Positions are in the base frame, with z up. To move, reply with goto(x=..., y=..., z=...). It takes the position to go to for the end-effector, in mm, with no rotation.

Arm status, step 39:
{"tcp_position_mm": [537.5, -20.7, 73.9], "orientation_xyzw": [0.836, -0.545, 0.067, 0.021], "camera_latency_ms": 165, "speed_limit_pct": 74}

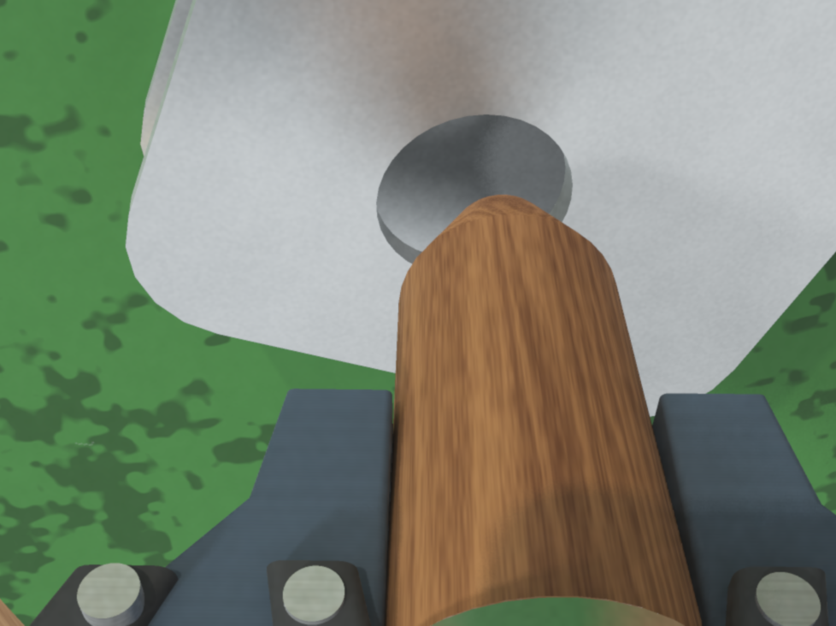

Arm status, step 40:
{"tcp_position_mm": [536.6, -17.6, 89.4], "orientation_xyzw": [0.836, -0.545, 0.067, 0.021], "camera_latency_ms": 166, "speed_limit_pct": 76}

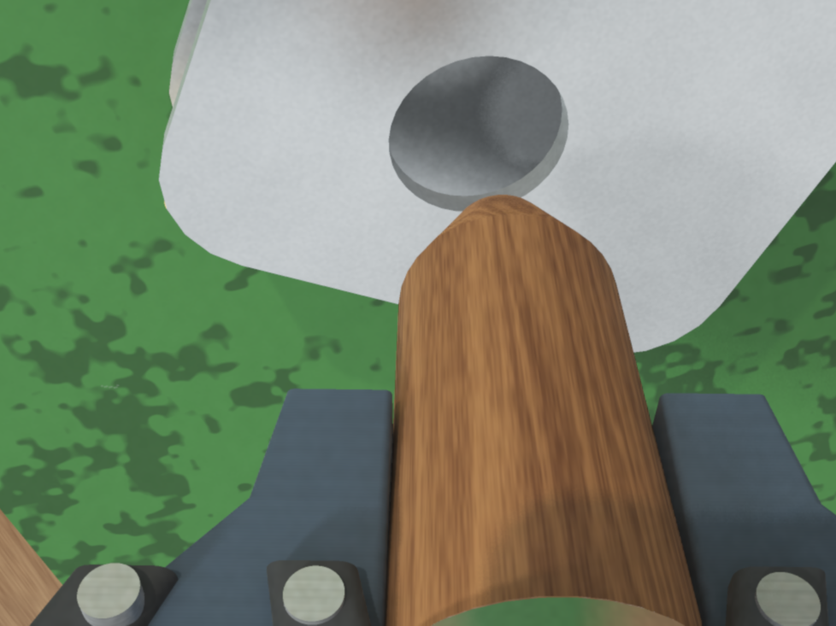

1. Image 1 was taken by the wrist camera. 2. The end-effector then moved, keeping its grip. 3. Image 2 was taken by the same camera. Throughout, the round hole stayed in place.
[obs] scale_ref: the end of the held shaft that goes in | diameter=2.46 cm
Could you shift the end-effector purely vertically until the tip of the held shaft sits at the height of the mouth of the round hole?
goto(x=536.6, y=-17.6, z=63.9)

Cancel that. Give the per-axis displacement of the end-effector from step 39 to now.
[-0.9, 3.1, 15.5]

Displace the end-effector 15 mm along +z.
goto(x=536.6, y=-17.6, z=104.4)
